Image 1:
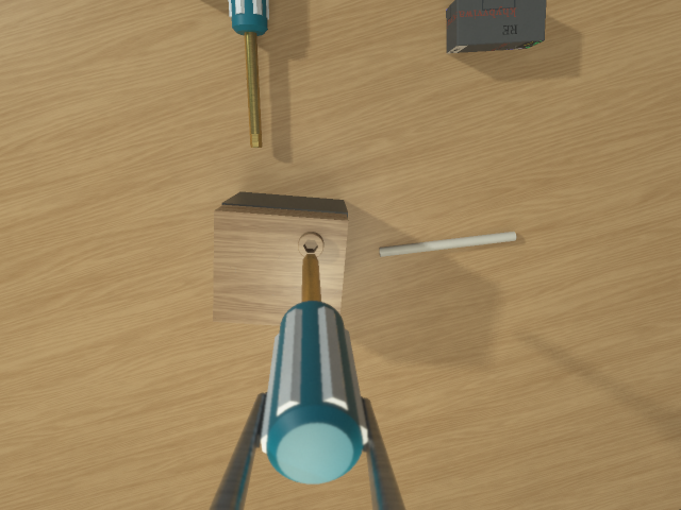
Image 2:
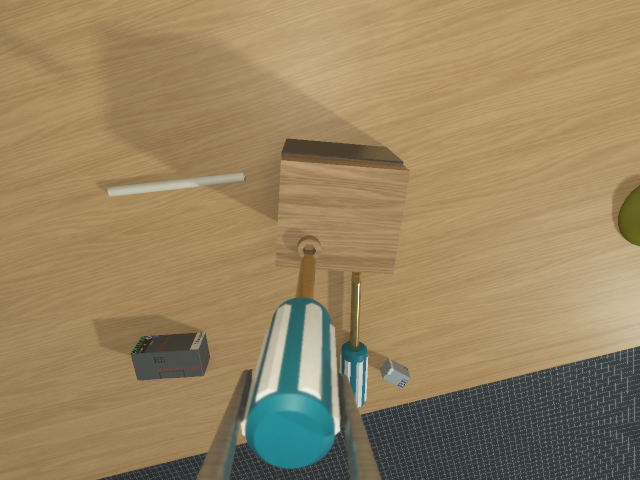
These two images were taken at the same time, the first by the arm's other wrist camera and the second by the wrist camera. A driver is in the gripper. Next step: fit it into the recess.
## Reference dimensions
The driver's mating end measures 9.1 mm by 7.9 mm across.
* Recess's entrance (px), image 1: (310, 246)
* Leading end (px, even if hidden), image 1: (310, 260)
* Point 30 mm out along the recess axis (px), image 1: (309, 258)
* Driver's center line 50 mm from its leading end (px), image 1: (311, 295)
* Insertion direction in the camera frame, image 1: [-0.04, -0.25, 0.97]
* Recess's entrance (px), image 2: (309, 250)
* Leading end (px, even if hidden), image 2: (308, 260)
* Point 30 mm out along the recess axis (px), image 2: (309, 269)
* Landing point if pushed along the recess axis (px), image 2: (308, 246)
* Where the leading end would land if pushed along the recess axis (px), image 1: (311, 250)

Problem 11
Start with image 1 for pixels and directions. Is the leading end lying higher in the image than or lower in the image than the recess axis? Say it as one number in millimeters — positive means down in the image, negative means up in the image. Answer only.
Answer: 3

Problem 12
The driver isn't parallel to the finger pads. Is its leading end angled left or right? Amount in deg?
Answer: Left, 2 deg

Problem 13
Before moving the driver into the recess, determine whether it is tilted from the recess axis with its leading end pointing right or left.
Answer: Left

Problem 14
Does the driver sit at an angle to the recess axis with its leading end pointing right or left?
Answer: Left

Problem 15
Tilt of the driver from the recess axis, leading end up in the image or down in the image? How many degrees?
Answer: Up, 4 deg

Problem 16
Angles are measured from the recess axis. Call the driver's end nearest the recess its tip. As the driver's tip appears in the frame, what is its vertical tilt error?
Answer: Tip tilted up

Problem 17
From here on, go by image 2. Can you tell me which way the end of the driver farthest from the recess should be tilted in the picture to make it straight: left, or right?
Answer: Right

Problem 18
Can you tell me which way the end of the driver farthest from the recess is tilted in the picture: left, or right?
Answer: Left

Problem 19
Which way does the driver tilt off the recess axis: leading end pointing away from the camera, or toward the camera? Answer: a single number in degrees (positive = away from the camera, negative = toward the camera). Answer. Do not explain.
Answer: 4

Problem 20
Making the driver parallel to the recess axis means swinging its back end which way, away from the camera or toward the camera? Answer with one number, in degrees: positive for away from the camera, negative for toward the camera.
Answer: 4
